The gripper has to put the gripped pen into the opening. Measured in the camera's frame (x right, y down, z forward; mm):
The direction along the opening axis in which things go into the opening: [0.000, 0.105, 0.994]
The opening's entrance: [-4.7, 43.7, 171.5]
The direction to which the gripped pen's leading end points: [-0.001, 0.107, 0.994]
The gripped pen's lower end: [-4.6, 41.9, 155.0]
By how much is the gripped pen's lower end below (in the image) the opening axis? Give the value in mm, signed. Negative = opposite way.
0.0
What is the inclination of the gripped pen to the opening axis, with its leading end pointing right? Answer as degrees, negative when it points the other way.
0
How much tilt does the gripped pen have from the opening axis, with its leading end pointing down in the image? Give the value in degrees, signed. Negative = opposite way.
0
